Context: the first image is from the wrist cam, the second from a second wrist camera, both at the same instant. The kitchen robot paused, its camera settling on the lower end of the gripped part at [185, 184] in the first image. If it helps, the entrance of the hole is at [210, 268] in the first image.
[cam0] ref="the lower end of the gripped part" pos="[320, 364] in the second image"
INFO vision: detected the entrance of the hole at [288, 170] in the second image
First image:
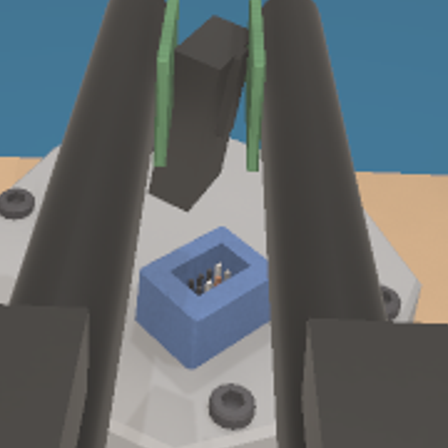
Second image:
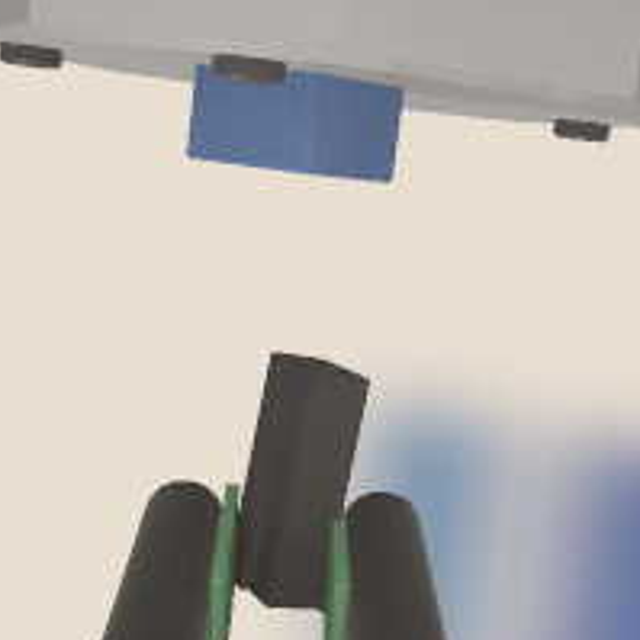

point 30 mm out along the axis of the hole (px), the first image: [232, 104]
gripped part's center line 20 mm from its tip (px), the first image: [210, 69]
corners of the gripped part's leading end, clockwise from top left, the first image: [182, 156], [220, 174], [187, 214], [147, 194]
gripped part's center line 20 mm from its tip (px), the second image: [282, 547]
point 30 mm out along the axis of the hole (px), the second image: [256, 445]
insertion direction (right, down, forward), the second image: [0.12, -0.98, -0.16]
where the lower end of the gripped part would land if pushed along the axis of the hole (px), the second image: [343, 178]
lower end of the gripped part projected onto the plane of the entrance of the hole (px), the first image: [172, 290]

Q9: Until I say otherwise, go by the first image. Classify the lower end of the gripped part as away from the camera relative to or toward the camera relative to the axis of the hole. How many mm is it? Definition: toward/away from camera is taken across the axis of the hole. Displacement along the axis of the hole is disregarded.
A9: toward, 5.9 mm

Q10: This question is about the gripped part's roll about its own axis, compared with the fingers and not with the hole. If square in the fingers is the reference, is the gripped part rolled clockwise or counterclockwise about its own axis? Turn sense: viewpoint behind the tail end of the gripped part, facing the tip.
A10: clockwise

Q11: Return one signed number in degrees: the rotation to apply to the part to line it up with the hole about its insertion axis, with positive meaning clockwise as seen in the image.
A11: 21

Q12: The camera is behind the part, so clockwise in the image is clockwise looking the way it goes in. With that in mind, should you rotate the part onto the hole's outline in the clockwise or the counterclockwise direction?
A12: Rotate it in the clockwise direction.

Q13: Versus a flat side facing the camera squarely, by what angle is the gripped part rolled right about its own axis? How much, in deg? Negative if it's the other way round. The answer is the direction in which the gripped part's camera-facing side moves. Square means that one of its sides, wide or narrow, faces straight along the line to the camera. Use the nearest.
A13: -19

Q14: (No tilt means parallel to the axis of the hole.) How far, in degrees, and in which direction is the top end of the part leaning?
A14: 5° to the right

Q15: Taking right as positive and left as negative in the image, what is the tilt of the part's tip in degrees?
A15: -5°

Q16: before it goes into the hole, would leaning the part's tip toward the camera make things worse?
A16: no

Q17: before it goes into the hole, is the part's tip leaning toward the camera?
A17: no

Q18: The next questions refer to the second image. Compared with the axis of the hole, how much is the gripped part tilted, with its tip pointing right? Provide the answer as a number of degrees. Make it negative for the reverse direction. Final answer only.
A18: 5

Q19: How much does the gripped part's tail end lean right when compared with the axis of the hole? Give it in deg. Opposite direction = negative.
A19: -5
